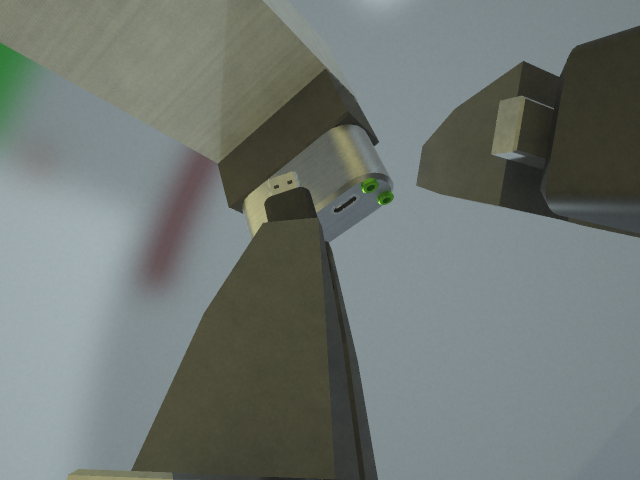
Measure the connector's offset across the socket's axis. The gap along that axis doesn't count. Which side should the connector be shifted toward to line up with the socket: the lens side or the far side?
the far side
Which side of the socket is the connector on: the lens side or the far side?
the lens side
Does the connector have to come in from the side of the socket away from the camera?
No
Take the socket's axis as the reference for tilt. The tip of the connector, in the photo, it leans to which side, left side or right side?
right
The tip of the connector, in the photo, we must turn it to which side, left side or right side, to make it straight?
left
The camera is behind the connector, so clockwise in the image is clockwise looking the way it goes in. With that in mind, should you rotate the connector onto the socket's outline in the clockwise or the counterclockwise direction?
Rotate it in the counterclockwise direction.
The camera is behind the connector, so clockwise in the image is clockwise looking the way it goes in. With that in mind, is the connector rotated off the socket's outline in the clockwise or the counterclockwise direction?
It's rotated off in the clockwise direction.
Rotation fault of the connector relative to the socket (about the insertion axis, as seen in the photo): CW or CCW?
CW
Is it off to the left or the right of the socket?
left
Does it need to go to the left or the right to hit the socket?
right
